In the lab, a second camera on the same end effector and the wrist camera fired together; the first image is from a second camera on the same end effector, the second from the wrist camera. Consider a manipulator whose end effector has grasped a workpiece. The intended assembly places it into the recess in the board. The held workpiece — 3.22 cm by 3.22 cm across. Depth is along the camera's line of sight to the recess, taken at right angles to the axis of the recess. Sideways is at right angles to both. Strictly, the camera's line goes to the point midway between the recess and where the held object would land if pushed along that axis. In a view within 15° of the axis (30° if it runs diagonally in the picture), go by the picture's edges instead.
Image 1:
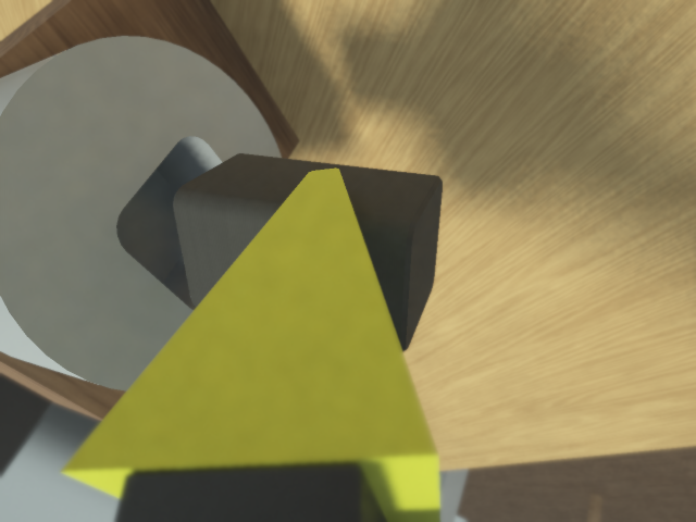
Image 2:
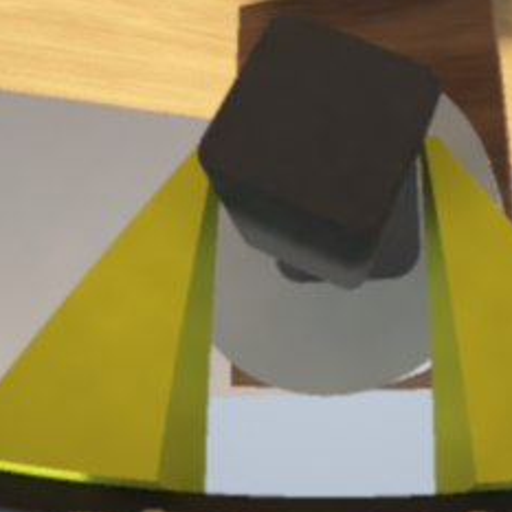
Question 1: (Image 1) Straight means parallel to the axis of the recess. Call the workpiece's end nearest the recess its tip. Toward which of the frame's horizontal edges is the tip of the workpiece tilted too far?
Toward the top edge
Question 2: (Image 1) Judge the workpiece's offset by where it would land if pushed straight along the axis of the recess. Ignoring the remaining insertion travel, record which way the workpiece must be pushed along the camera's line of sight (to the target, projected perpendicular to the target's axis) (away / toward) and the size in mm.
Away, 3 mm
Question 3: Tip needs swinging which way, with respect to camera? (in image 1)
Away from the camera.
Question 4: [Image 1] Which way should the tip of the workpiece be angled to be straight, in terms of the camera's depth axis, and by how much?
Away from the camera, 17°
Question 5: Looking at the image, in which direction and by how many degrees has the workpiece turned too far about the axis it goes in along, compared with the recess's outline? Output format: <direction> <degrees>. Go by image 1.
clockwise 25
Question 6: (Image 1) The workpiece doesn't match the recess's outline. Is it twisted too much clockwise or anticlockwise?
clockwise
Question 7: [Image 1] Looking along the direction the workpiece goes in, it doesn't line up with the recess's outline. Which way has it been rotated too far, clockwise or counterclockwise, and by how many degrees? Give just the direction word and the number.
clockwise 25
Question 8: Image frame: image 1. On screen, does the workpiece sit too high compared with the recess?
No
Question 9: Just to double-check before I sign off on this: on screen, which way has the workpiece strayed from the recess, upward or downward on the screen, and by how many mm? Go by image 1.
Downward, 1 mm
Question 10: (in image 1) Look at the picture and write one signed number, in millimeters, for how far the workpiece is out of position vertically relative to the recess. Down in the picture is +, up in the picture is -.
+1 mm
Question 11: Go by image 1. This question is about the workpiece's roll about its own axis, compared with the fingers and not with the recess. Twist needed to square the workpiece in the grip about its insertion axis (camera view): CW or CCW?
CCW
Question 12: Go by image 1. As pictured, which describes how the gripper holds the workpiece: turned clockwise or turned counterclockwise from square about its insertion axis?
It's held turned clockwise from square.
